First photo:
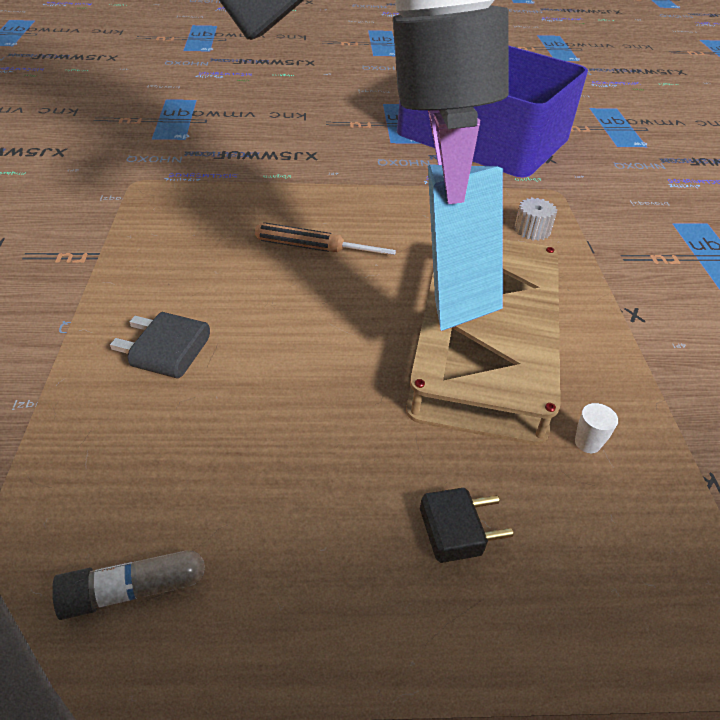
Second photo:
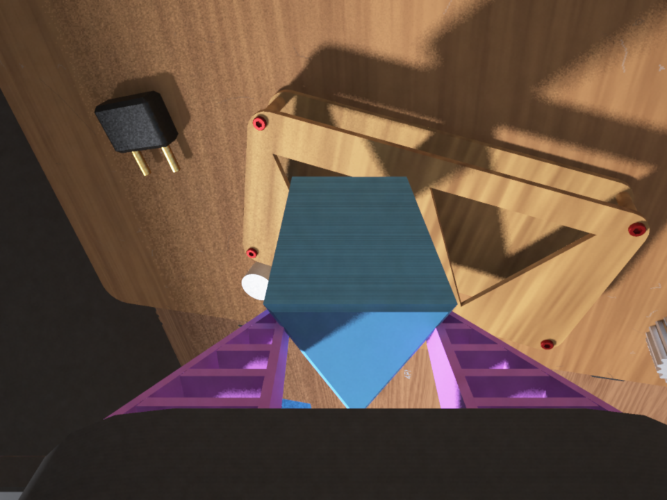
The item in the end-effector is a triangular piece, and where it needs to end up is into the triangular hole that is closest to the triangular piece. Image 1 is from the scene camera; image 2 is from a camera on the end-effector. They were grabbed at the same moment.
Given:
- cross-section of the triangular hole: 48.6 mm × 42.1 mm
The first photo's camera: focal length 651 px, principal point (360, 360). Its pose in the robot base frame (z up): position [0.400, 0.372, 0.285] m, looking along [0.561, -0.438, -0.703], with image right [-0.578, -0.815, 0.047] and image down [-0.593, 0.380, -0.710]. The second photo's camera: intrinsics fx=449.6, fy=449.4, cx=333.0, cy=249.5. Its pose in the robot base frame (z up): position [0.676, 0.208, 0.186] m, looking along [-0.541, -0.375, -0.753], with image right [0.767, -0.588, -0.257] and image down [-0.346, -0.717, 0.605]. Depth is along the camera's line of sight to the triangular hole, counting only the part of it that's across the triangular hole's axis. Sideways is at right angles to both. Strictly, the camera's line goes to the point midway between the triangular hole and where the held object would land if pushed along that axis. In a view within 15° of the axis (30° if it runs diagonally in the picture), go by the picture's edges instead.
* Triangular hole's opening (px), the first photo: (472, 355)
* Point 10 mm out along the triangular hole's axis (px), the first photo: (475, 342)
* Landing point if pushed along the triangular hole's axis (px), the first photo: (454, 335)

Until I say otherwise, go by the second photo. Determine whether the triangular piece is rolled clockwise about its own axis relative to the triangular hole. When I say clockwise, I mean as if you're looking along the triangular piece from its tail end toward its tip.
No

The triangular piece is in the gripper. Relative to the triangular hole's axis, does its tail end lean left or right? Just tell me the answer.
Right

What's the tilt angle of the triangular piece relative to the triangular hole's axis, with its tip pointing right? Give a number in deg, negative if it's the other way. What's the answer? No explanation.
-10
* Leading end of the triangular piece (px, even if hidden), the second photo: (348, 205)
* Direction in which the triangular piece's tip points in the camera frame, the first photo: [0.11, 0.87, 0.49]
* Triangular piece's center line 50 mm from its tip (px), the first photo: (456, 230)
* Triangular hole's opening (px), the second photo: (322, 197)

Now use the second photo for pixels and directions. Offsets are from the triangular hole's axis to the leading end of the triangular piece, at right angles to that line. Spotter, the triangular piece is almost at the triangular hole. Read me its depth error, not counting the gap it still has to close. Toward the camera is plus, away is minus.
+14.2 mm

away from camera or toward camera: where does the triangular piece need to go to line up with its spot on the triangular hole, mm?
away from camera, 14.2 mm

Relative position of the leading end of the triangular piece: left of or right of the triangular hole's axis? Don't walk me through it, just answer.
Right

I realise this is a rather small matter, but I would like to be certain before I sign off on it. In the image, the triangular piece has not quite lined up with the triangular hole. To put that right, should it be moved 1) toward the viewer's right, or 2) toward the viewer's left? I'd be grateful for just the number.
2
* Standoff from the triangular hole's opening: 17.2 mm
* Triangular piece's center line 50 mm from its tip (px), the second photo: (353, 276)
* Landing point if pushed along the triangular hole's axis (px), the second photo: (358, 183)

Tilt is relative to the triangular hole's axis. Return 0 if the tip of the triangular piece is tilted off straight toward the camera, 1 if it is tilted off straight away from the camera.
1
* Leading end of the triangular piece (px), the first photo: (459, 313)
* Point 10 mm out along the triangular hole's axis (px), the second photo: (315, 209)

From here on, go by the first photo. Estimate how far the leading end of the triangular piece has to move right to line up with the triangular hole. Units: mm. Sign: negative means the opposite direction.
12.2

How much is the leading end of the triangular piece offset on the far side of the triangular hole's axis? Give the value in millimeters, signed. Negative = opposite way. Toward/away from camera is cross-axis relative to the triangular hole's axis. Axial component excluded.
13.4

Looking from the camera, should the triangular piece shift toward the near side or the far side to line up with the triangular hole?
Near side

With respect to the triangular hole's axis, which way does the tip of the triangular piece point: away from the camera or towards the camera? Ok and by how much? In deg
Towards, 13 deg
